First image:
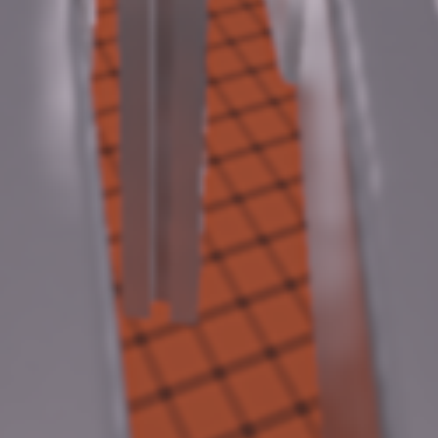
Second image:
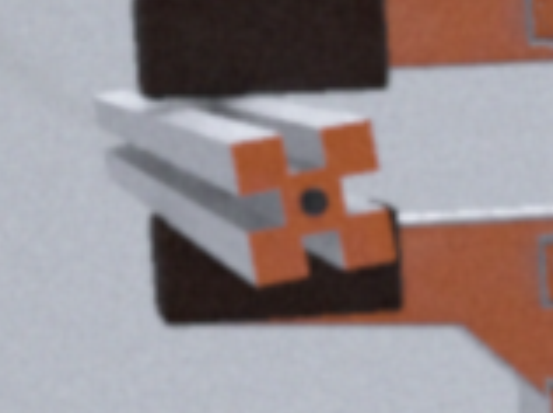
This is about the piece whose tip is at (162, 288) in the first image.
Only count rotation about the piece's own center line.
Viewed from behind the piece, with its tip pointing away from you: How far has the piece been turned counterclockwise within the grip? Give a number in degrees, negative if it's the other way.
-7

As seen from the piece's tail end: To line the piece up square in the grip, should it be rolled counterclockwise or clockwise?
Counterclockwise

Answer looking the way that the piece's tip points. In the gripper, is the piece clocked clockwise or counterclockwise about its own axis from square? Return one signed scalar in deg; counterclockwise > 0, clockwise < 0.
-7

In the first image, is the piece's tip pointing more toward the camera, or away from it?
Away

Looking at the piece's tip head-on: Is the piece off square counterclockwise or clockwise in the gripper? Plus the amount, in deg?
7° counterclockwise
